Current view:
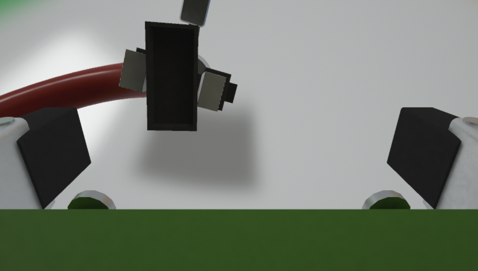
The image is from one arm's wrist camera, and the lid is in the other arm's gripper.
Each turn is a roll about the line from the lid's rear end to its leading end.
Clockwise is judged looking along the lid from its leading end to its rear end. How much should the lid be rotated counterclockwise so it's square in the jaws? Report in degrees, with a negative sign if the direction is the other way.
-12.7
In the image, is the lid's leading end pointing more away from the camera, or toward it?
Toward
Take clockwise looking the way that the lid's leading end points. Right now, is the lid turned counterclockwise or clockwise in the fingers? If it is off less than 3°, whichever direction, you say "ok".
Clockwise
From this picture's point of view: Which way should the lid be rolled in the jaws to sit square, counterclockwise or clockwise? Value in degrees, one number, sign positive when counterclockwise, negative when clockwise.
-12.7
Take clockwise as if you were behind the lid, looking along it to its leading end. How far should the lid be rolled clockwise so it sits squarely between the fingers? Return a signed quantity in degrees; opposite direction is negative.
-12.7
